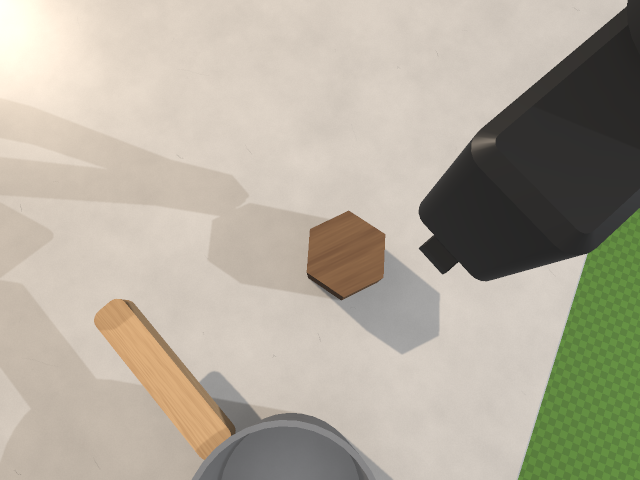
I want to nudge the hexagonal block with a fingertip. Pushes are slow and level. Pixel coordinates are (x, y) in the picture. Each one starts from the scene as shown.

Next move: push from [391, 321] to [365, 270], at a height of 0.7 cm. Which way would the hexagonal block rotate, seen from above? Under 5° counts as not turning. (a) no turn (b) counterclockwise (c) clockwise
b

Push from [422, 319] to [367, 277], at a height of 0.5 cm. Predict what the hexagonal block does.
It slides along with almost no turn.

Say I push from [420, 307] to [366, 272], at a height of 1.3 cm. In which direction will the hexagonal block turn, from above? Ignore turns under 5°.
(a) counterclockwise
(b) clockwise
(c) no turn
c

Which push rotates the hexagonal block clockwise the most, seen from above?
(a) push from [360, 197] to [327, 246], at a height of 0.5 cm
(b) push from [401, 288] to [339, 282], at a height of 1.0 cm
(b)
